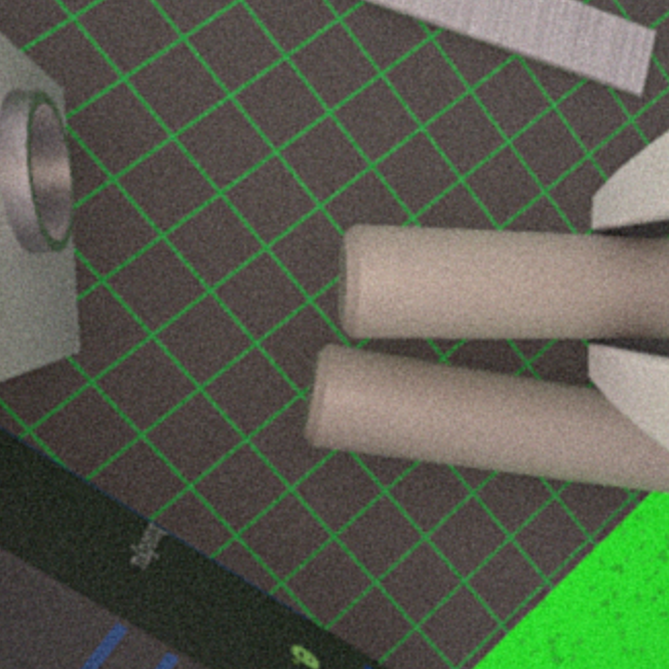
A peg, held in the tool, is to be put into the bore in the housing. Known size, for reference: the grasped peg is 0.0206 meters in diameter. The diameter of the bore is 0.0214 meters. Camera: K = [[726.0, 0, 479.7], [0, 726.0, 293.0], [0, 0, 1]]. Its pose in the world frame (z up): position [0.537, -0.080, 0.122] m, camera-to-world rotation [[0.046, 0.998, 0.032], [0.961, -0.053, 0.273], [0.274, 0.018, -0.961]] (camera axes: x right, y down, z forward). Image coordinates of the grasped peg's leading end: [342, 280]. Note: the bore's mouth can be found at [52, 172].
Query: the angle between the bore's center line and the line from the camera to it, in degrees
76.0
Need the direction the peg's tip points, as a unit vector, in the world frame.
[-0.07, -1.00, 0.00]
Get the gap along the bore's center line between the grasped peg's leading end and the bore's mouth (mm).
45
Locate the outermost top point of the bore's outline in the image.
[46, 104]
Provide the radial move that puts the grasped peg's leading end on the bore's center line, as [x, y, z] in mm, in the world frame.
[-19.4, 0.0, 2.7]
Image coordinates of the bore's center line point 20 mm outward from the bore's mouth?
[187, 171]
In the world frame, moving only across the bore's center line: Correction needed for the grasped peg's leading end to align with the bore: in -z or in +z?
+z
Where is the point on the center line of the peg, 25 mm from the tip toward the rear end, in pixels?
[475, 284]
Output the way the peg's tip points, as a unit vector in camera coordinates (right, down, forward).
[-0.96, -0.02, -0.28]
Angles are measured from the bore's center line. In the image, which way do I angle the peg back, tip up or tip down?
Tip down
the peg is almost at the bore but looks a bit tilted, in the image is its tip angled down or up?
its tip is angled up.
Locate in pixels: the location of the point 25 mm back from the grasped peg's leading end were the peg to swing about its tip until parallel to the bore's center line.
[475, 274]
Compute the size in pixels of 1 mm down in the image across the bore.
6.4
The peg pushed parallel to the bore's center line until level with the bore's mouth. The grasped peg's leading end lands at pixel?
[65, 294]
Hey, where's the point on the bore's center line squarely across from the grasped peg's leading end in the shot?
[337, 170]
